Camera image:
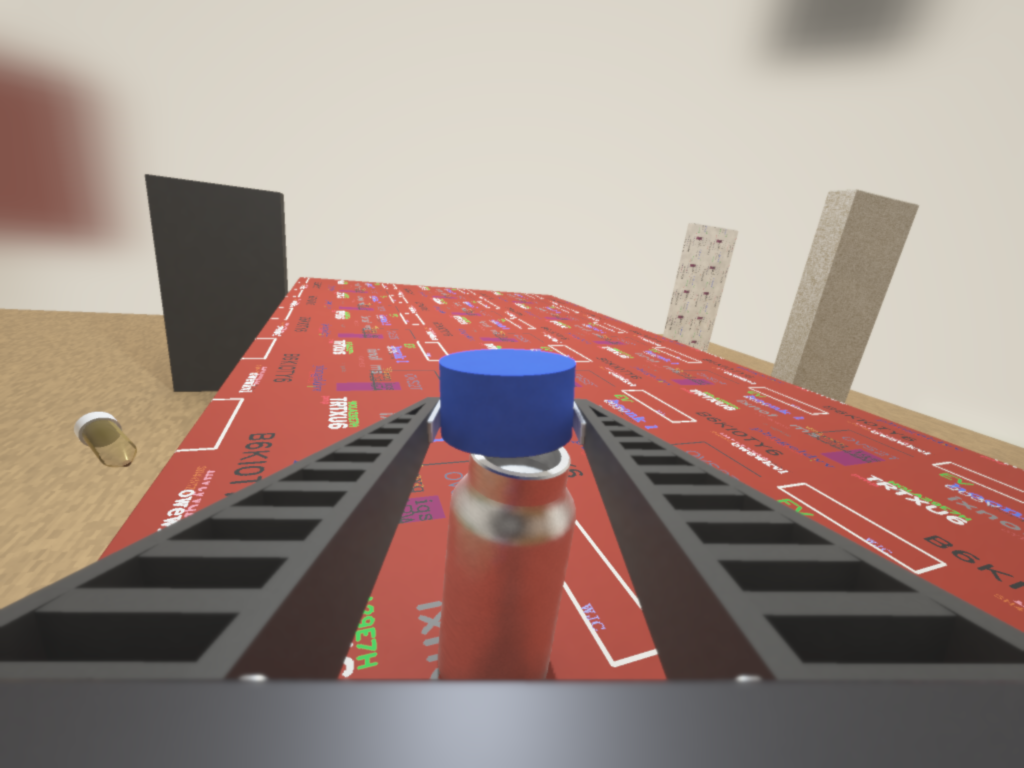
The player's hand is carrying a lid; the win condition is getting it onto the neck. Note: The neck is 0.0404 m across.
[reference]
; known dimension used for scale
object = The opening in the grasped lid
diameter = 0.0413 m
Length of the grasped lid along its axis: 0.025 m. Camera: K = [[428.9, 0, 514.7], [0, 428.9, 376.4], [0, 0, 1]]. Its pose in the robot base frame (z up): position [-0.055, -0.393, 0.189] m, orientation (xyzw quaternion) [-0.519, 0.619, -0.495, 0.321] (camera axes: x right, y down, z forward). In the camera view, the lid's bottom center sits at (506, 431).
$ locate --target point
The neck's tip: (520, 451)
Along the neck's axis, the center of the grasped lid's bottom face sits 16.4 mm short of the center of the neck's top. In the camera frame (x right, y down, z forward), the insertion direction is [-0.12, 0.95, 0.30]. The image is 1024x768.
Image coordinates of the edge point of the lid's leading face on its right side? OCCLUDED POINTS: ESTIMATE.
(572, 433)

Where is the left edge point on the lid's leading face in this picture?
(442, 429)

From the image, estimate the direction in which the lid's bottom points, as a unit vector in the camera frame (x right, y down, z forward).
[-0.02, 0.97, 0.23]

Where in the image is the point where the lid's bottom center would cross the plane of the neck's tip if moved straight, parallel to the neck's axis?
(501, 472)

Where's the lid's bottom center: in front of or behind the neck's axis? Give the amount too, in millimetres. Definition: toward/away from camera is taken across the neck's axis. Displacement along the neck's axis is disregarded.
in front, 18.7 mm

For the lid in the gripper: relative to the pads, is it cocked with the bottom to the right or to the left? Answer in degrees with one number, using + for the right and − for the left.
0

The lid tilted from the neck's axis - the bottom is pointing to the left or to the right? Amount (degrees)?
right, 6°

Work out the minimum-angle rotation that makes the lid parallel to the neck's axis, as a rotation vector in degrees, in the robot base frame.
[4, -6, 0]

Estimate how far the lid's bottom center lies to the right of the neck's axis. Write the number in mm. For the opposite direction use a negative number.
-6.1

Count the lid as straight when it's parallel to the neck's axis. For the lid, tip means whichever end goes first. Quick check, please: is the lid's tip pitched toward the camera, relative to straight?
Yes

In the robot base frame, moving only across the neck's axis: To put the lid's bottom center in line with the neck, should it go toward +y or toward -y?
-y

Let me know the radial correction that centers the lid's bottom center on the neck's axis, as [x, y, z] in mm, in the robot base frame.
[15.9, -11.6, 0.0]
